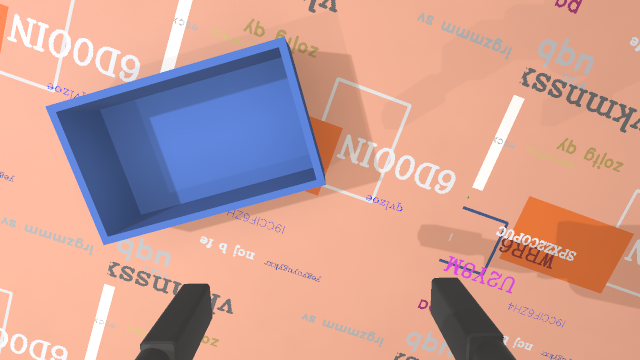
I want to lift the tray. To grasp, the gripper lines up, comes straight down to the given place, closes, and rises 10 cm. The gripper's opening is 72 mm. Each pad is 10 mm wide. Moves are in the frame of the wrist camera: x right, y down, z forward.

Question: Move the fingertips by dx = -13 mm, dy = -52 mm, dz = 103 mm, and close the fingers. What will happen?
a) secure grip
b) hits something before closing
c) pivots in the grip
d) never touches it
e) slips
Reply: a
